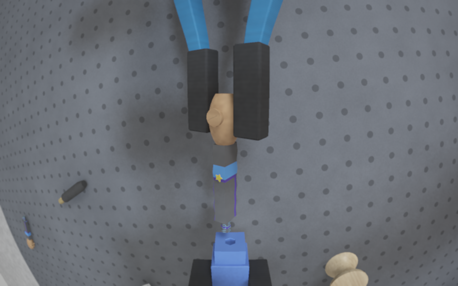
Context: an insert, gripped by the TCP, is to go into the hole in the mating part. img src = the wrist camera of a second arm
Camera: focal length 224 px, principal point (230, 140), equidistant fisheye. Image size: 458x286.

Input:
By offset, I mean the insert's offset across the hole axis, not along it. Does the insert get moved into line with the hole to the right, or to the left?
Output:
right

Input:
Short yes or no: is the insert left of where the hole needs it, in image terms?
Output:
Yes

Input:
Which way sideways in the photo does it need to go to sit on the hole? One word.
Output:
right
